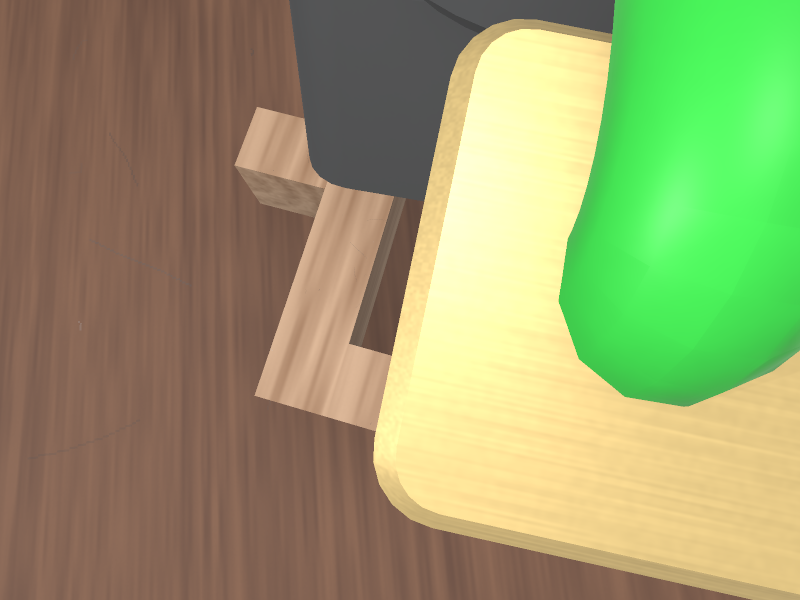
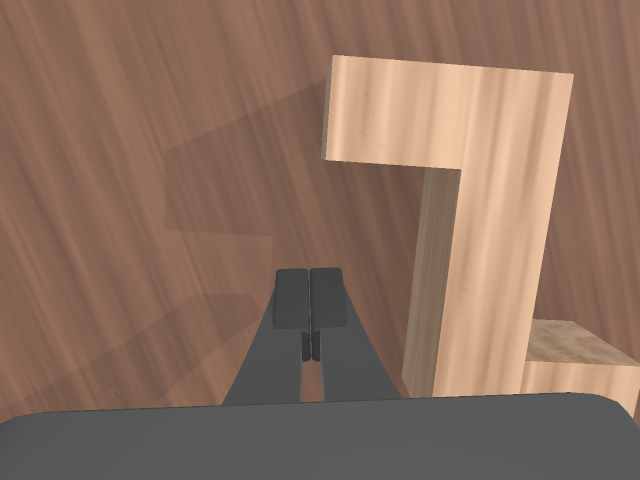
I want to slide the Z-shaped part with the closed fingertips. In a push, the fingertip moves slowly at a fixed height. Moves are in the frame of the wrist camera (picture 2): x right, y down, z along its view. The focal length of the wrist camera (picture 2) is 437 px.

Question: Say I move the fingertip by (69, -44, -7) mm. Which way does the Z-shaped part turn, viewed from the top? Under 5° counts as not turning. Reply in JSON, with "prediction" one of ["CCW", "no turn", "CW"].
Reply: {"prediction": "CW"}

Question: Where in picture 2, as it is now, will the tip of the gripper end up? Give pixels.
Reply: (570, 116)

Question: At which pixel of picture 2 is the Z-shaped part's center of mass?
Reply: (471, 254)

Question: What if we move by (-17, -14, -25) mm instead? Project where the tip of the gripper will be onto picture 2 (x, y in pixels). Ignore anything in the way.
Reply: (229, 231)
